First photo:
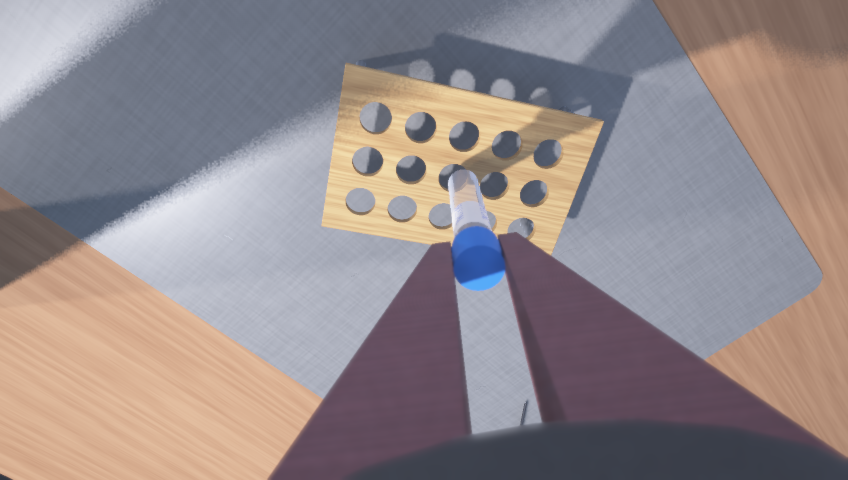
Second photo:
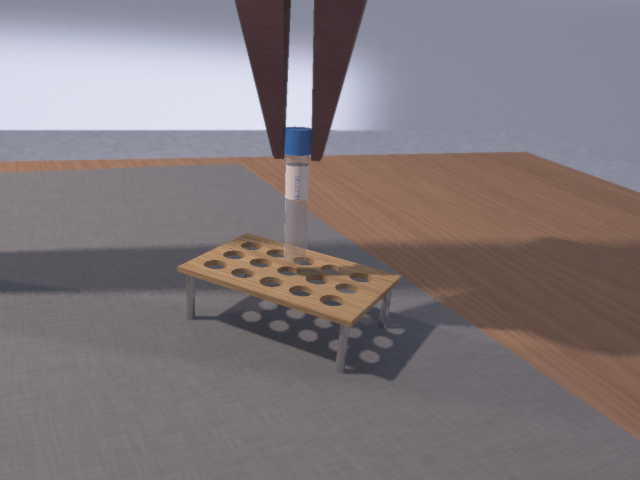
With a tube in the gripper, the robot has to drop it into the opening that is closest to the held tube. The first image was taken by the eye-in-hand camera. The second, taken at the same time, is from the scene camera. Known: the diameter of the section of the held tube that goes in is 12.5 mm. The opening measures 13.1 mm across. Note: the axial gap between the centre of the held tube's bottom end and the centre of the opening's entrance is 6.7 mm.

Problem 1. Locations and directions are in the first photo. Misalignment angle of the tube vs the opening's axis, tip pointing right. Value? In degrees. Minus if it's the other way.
3
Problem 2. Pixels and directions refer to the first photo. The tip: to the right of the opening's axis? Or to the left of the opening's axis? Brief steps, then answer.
Tip at (462, 183), opening at (453, 178)
Gap along the axis ≈ 6.7 mm
Pushed straight in, it lands at (460, 177)
Its miss has a component of 7.4 px right
Scale that way ≈ 2.34 px/mm
Offset = 7.4 / 2.34 = 3.2 mm
So: Right
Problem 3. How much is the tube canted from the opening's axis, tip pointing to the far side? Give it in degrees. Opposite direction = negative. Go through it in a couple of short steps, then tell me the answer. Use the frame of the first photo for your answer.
If it were straight, the tube would be seen about 24° from end-on
It's seen about 20° from end-on
Its tail end leans 24 - 20 = 4° to the near side, so its tip points to the far side
So: 4
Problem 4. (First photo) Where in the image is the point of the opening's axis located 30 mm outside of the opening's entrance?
(462, 207)
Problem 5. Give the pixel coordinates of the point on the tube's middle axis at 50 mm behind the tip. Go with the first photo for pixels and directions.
(472, 232)
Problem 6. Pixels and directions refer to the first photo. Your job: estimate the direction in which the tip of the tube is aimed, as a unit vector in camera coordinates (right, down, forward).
[0.00, -0.44, 0.90]
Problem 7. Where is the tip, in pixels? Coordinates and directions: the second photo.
(294, 261)
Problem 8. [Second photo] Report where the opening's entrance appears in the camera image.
(288, 271)
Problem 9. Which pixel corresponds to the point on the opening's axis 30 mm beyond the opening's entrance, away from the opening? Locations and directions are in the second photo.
(292, 221)
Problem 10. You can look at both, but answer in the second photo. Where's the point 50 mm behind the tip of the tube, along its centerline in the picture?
(297, 174)
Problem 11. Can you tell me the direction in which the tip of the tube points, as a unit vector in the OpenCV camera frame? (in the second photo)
[-0.04, 0.96, 0.29]
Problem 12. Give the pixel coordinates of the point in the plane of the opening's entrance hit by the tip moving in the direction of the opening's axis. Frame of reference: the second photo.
(294, 271)
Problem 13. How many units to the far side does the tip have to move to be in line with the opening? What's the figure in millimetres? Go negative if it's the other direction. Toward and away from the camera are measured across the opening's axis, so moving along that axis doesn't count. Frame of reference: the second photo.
0.4
